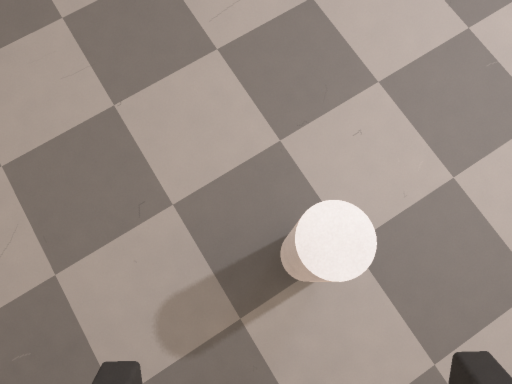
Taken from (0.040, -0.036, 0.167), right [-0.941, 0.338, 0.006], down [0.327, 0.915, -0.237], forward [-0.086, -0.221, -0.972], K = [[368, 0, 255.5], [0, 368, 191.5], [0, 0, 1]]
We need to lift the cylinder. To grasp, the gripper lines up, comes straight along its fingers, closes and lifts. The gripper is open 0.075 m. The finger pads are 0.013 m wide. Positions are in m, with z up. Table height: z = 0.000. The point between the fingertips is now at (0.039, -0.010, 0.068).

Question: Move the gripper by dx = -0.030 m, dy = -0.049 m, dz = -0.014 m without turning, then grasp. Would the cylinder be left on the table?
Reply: Yes
